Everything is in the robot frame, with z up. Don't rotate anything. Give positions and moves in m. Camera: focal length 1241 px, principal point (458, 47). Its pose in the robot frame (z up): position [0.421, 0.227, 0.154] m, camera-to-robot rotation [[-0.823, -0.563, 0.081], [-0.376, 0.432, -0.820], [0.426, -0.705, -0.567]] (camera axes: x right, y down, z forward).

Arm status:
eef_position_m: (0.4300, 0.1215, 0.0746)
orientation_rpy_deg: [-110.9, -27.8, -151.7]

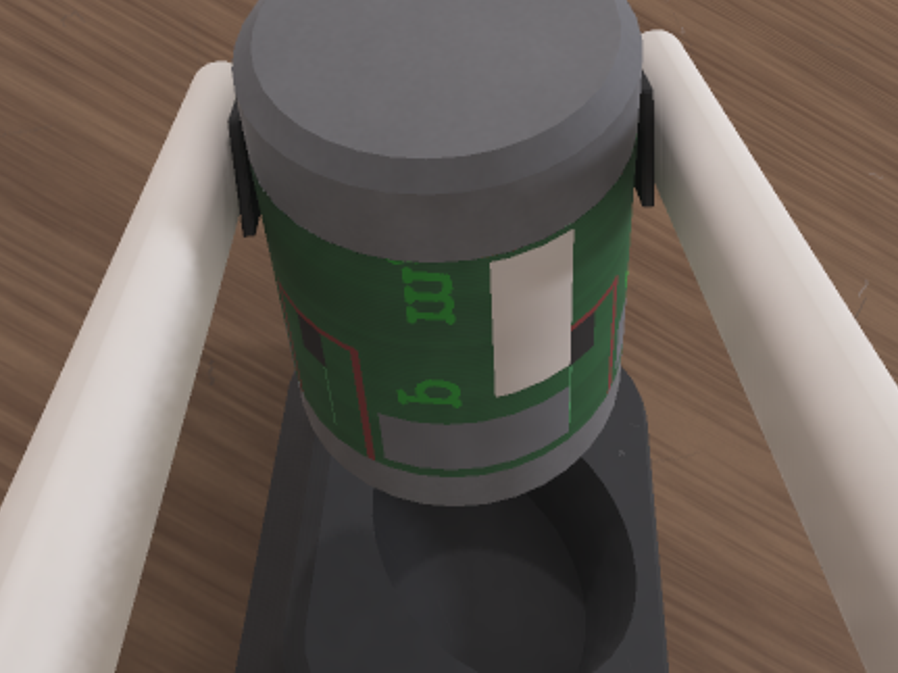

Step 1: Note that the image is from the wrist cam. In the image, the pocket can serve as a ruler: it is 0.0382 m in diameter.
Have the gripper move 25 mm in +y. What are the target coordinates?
(0.4300, 0.1465, 0.0746)
